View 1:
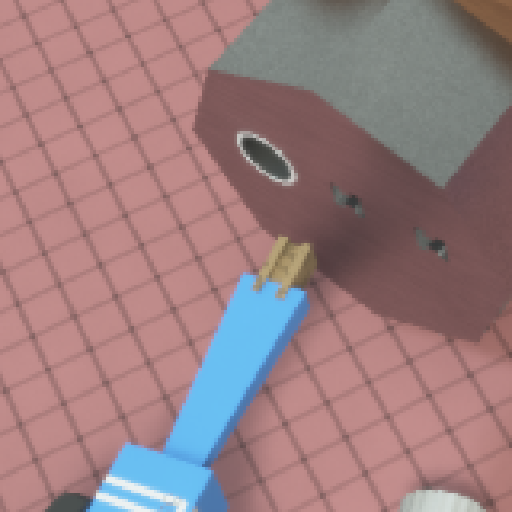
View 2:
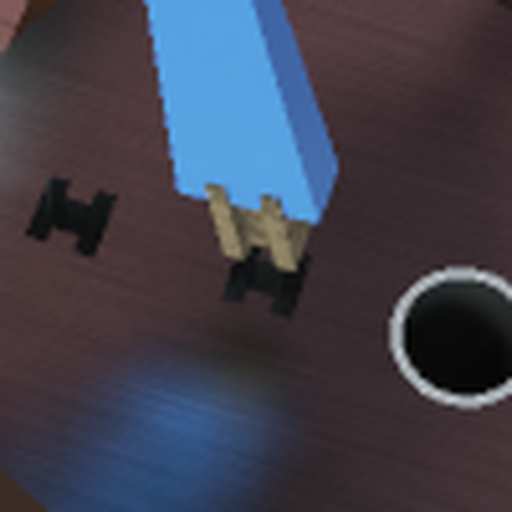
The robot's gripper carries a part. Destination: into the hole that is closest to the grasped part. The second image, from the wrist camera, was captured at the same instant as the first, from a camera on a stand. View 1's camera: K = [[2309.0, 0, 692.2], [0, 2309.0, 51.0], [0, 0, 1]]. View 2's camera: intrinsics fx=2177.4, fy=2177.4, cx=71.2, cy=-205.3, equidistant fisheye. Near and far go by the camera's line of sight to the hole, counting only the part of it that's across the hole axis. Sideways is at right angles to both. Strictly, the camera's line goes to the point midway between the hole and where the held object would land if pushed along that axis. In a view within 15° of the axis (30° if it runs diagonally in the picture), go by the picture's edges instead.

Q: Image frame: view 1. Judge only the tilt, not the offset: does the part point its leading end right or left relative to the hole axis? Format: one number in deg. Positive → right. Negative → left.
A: -11

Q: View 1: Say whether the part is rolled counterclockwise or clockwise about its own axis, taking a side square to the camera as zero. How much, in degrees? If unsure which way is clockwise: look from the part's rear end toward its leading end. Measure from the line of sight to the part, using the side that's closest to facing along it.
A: Hard to tell from this view: probably between 7° counterclockwise and 50° counterclockwise. A closer look or another angle would help.

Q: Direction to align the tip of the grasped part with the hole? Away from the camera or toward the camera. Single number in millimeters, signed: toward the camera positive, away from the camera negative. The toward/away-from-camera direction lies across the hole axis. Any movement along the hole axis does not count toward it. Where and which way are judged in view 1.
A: -1.9

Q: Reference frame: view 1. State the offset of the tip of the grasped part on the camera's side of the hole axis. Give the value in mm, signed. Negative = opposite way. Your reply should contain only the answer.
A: 1.9
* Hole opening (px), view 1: (347, 200)
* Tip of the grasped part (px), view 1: (299, 249)
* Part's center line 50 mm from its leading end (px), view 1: (179, 472)
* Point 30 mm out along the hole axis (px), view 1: (252, 313)
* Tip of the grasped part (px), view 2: (271, 233)
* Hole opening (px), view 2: (266, 277)
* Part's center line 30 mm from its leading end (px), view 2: (226, 53)
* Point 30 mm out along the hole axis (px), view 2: (290, 137)
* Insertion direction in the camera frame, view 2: [0.01, 0.59, 0.80]
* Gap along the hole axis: 14.8 mm
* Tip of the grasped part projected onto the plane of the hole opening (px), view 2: (260, 296)
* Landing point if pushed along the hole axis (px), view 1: (345, 194)
